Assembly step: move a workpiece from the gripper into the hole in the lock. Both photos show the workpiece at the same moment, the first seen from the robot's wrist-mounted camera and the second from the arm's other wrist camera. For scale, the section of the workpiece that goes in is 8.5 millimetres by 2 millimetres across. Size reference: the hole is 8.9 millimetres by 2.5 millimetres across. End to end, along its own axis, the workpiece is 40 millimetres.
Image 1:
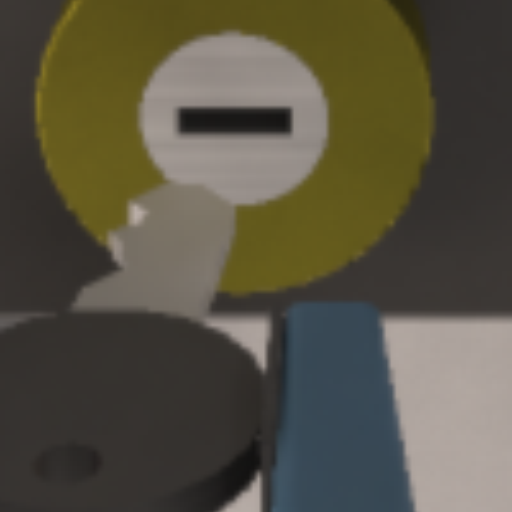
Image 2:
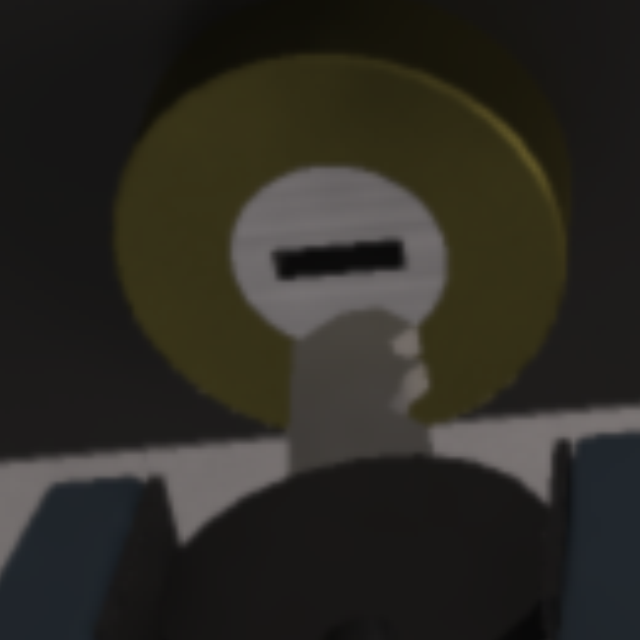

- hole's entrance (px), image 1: (234, 121)
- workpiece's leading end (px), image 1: (185, 195)
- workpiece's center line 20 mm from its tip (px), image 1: (126, 343)
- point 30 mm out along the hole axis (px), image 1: (206, 308)
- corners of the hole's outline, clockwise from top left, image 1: (175, 106), (292, 106), (292, 135), (177, 135)
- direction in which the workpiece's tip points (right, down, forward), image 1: [0.11, -0.46, 0.88]
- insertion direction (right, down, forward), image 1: [0.00, -0.42, 0.91]
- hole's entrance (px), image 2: (339, 259)
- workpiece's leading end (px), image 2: (363, 323)
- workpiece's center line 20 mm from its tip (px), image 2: (363, 497)
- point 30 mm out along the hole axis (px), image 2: (280, 537)
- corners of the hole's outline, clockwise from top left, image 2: (270, 249), (402, 237), (408, 268), (277, 280)
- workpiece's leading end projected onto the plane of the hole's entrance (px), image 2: (379, 238)
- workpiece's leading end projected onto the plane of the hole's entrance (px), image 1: (196, 137)
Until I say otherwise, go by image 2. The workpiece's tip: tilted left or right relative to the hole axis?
left
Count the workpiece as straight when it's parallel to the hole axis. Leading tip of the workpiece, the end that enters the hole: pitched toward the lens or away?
Away
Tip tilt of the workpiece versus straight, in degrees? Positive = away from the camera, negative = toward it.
+5.1°
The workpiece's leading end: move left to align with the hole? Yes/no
yes
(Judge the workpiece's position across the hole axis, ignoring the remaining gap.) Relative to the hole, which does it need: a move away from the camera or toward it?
away
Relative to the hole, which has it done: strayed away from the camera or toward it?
toward
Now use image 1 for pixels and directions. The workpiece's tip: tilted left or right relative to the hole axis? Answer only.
right
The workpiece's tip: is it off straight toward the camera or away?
Toward, by 4.3°.
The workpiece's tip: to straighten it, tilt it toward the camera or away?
Away, by 4.3°.
